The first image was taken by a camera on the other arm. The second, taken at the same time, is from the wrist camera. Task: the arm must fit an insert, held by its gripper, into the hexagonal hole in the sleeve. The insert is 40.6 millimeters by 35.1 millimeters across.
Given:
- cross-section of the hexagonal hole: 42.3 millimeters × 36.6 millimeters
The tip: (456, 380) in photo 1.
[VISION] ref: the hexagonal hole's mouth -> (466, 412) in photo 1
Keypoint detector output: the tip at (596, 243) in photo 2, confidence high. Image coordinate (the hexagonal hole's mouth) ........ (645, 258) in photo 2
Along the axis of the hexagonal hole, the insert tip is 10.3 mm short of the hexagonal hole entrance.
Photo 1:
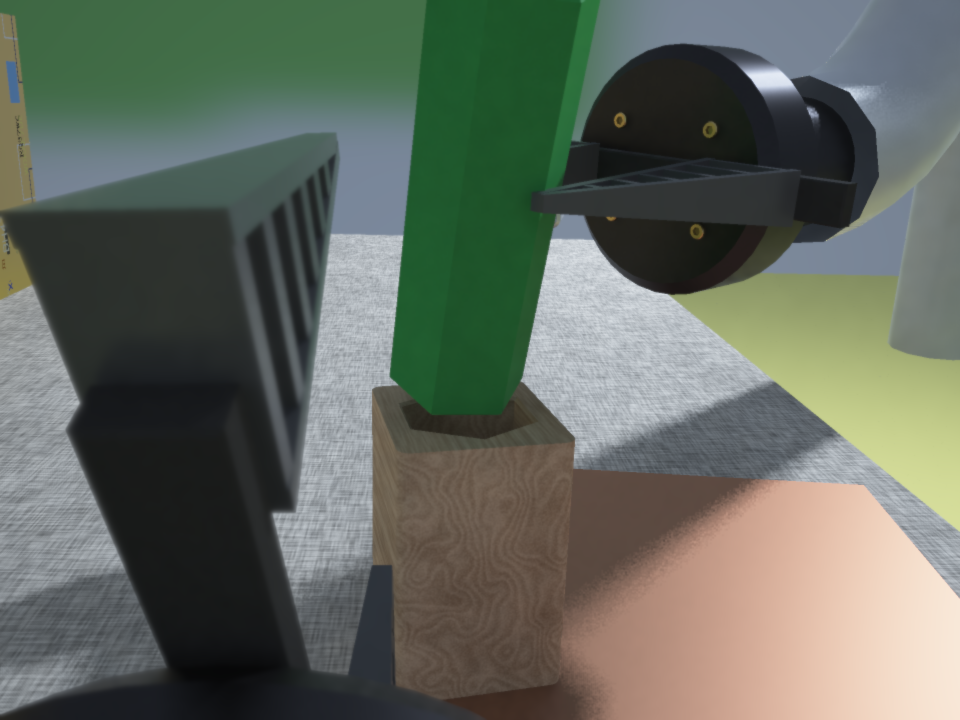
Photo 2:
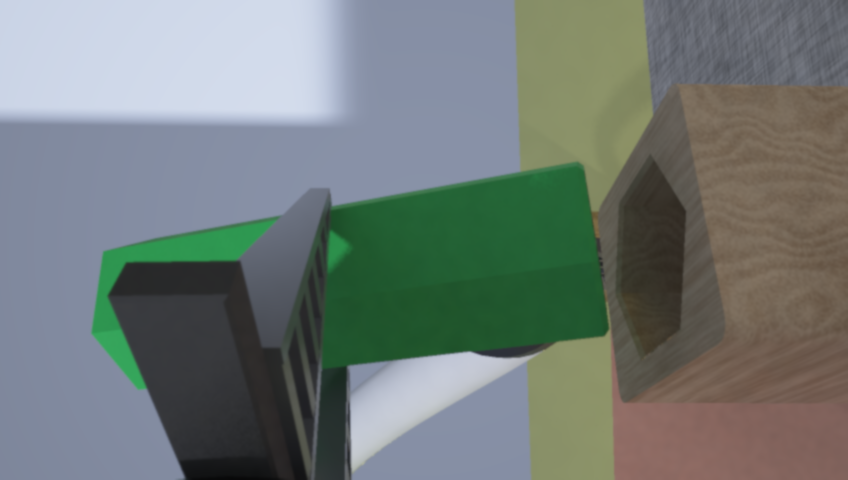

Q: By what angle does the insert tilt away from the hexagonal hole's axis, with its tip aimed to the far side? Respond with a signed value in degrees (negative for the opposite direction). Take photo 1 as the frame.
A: 18

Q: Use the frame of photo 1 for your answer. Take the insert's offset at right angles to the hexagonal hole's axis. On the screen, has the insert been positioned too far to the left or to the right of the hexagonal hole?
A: It has been positioned too far to the left.

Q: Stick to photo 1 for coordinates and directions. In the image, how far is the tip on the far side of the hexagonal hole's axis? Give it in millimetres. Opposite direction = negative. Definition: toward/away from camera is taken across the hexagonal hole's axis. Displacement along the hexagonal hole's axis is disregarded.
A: -0.7

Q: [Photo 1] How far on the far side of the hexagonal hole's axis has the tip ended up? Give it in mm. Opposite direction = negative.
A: -0.7

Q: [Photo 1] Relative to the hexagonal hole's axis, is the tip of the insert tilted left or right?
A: Left

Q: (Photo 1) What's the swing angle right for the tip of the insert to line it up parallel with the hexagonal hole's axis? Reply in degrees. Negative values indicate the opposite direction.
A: 6
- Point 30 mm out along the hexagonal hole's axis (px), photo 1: (469, 316)
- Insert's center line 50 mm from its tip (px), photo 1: (479, 230)
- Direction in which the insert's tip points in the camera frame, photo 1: [-0.14, 0.81, 0.56]
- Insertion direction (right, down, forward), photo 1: [-0.03, 0.96, 0.29]
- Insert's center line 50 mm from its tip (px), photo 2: (377, 276)
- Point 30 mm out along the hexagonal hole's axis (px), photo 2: (505, 257)
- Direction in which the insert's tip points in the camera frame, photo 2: [0.95, -0.15, -0.25]
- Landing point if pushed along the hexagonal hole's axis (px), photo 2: (643, 243)
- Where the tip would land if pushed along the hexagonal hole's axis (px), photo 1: (455, 412)

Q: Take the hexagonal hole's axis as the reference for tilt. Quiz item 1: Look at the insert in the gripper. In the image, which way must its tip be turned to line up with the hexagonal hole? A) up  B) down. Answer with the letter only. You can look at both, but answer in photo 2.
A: B

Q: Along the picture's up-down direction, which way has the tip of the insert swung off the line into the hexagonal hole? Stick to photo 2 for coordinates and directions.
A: Upward

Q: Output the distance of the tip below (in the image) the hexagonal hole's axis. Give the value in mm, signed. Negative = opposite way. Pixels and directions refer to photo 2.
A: -3.2

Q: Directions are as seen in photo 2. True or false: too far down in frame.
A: False
